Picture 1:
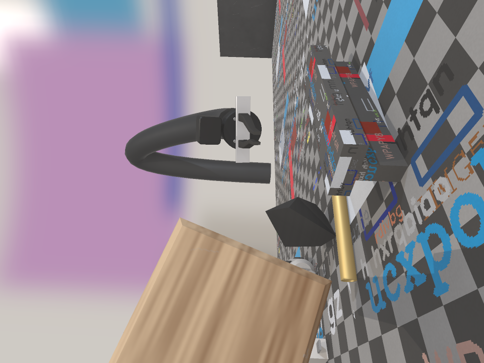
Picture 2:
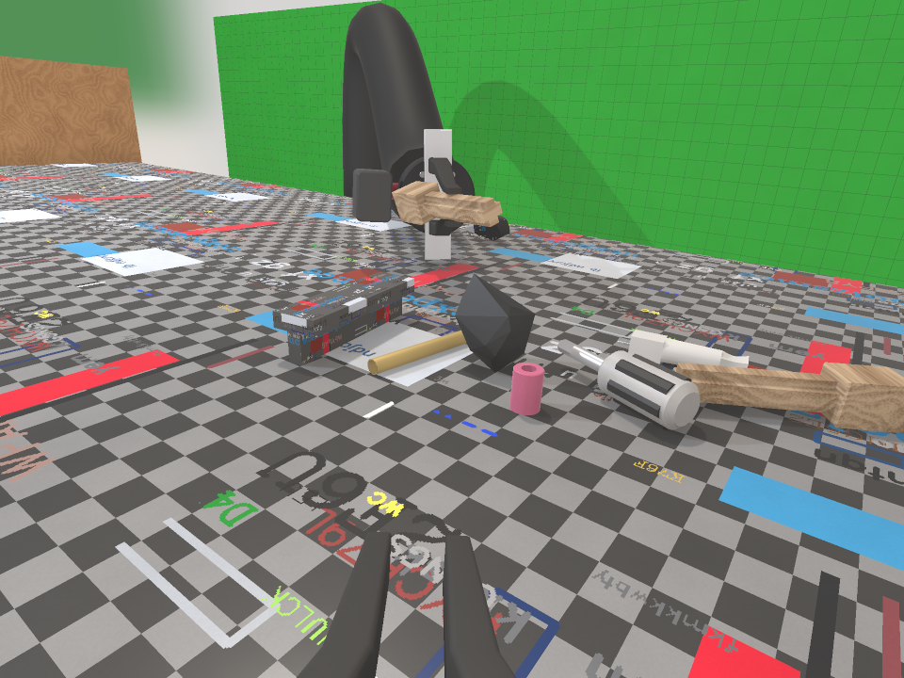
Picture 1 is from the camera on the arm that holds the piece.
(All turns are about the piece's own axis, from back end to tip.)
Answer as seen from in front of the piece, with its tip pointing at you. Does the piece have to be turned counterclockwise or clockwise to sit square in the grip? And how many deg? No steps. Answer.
20° clockwise

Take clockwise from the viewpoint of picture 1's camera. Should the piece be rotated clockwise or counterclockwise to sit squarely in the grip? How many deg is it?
20° counterclockwise

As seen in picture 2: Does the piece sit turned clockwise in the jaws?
no

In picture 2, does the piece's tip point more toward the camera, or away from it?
toward
